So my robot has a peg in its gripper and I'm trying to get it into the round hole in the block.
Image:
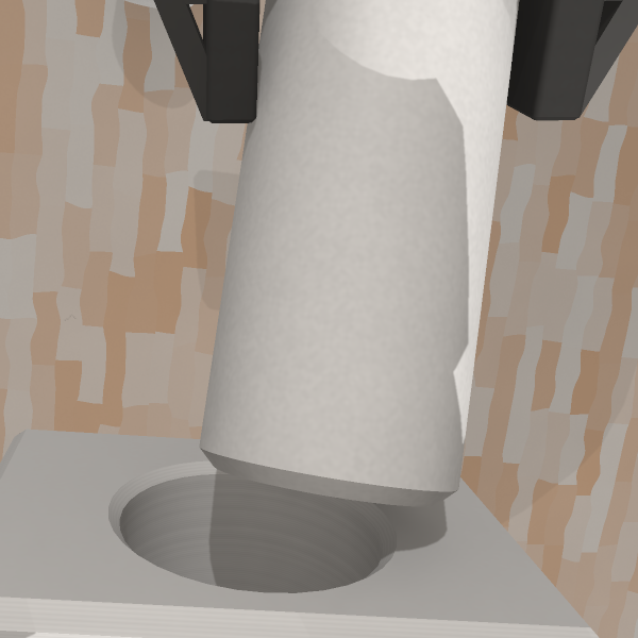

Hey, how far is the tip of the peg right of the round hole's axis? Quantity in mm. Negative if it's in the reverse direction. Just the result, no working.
8
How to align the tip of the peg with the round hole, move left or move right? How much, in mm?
8 mm left
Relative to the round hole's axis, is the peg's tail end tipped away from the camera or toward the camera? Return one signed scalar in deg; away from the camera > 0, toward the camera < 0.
17
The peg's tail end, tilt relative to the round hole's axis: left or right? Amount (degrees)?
2° right
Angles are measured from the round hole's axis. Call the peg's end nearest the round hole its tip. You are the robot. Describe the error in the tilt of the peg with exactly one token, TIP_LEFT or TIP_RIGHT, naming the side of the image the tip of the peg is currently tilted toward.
TIP_LEFT
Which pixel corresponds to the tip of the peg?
[322, 482]
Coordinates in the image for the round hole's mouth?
[250, 515]
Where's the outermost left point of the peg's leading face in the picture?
[214, 464]
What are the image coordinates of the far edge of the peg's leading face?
[318, 472]
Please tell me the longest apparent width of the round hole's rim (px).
264
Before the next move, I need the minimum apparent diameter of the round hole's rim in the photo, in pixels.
117
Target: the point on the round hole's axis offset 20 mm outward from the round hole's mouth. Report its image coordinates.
[265, 353]
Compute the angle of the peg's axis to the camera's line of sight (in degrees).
85
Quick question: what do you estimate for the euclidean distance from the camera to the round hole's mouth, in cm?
10.0 cm
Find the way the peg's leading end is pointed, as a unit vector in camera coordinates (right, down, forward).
[-0.15, 0.99, -0.08]
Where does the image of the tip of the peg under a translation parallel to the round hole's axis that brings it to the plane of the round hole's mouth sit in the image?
[318, 524]
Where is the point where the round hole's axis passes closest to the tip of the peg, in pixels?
[254, 474]
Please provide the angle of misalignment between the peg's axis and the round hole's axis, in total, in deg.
17
